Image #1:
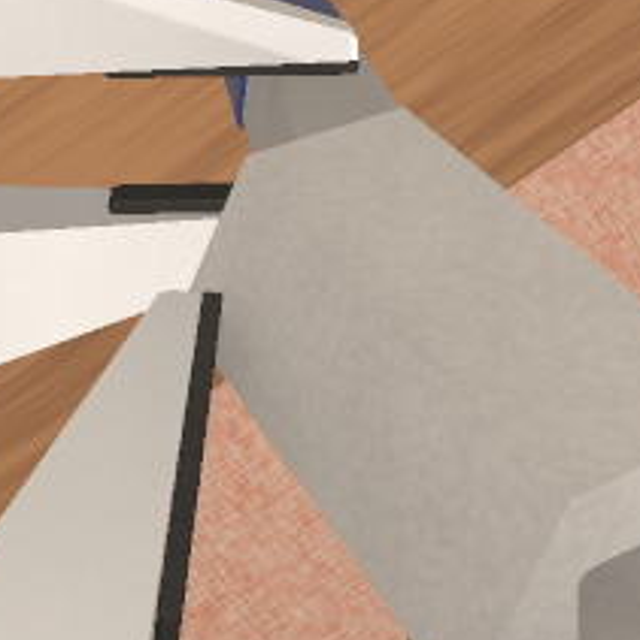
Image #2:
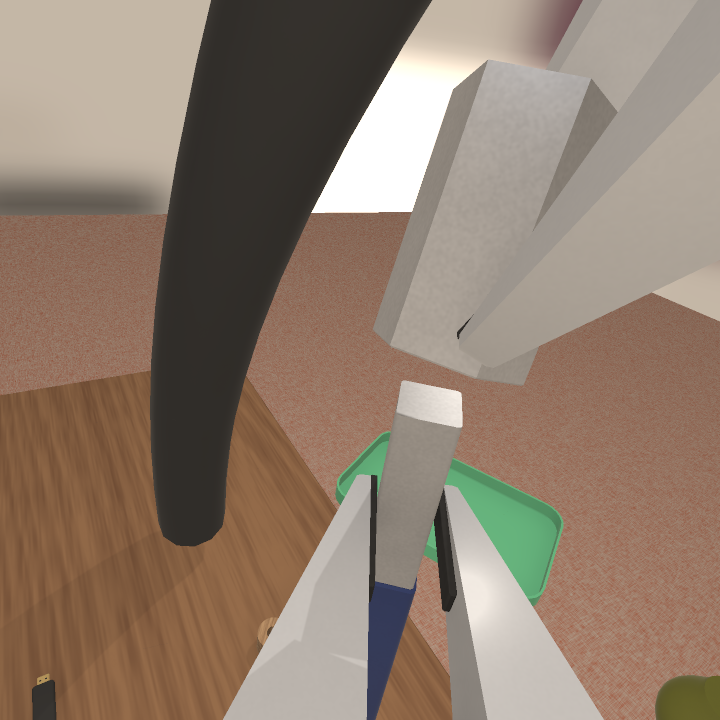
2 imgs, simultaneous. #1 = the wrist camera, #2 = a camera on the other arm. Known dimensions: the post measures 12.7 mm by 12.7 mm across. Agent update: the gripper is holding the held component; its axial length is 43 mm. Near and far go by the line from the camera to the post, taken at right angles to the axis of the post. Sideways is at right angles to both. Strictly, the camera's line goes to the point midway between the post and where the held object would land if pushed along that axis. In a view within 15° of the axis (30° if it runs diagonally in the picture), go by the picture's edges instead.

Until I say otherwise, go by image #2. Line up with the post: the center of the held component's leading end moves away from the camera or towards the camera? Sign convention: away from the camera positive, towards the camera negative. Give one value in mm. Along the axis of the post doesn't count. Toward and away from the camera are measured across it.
4.2
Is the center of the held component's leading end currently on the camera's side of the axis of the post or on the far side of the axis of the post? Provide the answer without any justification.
Camera's side
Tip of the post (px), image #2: (430, 402)
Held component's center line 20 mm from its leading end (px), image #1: (460, 390)
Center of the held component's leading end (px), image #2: (444, 357)
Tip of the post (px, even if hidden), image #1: (359, 210)
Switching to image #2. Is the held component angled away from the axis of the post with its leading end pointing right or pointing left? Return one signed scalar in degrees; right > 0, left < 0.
-6
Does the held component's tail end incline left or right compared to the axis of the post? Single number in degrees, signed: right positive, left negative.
6
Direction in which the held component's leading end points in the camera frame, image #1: [-0.45, -0.34, 0.83]
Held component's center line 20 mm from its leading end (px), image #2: (484, 247)
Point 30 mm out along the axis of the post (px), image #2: (467, 257)
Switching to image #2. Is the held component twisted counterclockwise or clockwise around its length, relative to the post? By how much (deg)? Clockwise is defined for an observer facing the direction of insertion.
15° counterclockwise
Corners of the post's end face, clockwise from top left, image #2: (401, 379), (461, 391), (462, 428), (395, 414)
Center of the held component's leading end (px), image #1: (335, 256)
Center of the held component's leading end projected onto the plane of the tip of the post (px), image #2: (429, 414)
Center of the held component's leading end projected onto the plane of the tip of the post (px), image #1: (315, 206)
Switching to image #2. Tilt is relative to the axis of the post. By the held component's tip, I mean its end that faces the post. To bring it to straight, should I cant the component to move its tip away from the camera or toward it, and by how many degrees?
Tip away from the camera, 21°
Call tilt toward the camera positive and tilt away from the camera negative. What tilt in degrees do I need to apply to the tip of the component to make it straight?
-21°
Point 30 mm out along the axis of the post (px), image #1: (424, 346)
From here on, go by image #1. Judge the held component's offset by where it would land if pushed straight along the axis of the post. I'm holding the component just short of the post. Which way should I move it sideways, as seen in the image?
Right.
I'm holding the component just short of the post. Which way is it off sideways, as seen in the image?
Left.
